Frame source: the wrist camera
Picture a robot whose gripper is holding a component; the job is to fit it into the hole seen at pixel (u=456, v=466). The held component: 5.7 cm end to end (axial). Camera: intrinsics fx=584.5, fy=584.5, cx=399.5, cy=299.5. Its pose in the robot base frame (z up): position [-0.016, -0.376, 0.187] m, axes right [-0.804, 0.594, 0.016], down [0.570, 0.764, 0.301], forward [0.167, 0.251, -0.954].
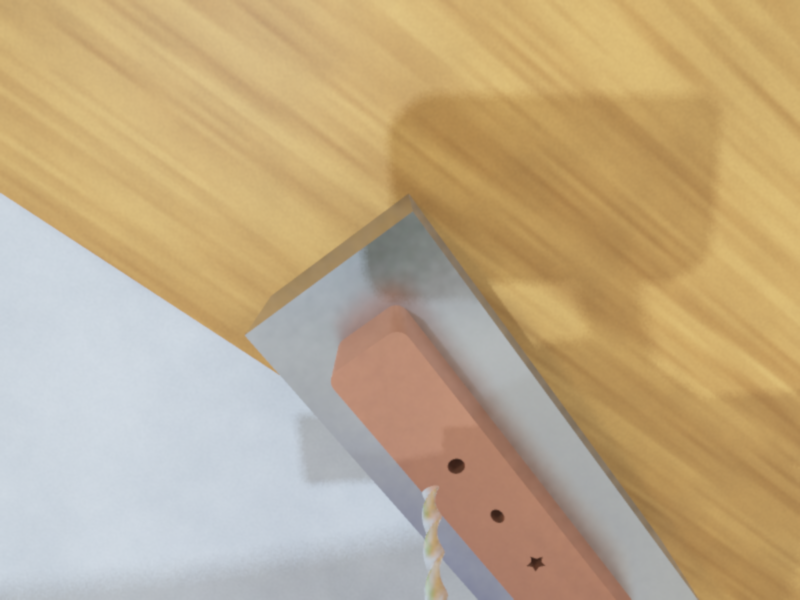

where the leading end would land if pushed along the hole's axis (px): (423, 427)
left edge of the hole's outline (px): (447, 467)
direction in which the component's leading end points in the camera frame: [0.02, -0.30, 0.95]
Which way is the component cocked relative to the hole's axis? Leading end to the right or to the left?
right
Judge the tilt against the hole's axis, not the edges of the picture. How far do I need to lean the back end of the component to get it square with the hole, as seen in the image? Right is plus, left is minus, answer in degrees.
1.8°
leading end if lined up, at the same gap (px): (469, 534)
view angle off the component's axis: 35.7 degrees
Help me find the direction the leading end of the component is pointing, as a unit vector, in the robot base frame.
[-0.03, 0.02, -1.00]
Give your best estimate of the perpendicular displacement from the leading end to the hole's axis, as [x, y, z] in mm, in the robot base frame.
[-0.1, 10.9, 0.0]
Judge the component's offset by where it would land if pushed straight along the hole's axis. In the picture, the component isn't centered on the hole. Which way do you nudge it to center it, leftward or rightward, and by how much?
Rightward, 5 mm
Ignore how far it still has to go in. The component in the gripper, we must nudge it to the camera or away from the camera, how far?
Away from the camera, 10 mm.
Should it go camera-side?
No.
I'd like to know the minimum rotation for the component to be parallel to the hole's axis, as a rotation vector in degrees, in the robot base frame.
[-1, -2, 0]
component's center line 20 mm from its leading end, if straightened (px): (440, 585)
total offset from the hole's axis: 11 mm
